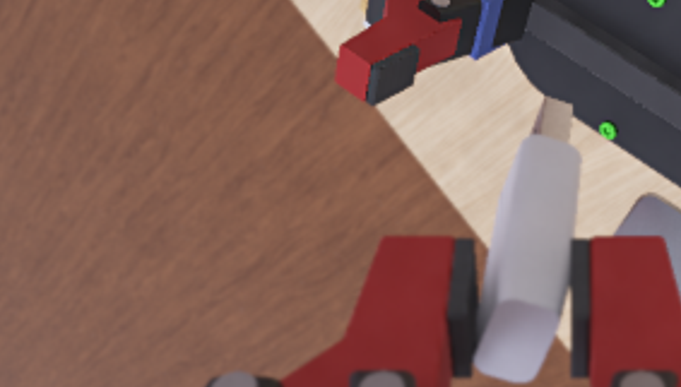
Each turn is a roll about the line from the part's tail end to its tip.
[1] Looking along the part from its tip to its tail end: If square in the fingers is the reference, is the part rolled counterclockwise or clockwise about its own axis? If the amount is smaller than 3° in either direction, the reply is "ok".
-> Counterclockwise
